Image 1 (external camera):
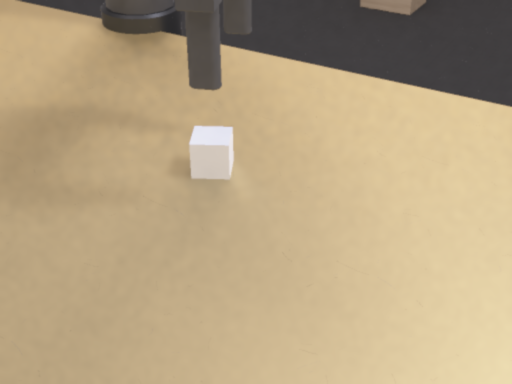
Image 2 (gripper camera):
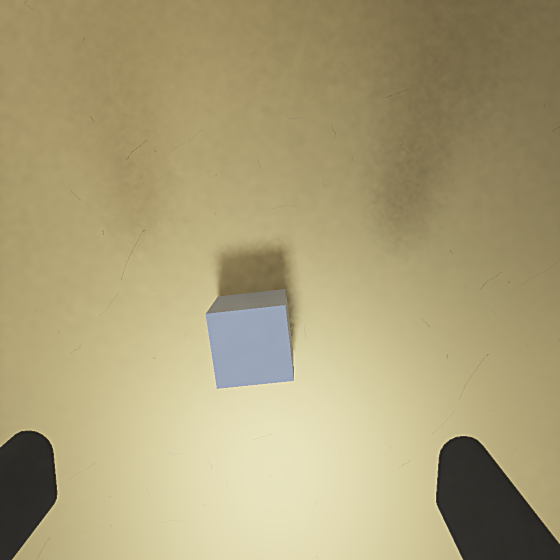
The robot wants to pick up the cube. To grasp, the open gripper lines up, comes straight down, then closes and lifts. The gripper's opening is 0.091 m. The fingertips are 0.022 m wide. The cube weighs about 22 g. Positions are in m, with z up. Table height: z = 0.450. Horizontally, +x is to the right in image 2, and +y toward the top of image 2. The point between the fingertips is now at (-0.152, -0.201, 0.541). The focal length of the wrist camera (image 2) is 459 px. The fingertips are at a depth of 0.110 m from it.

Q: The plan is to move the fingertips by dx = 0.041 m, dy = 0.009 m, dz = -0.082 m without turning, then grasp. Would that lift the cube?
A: No
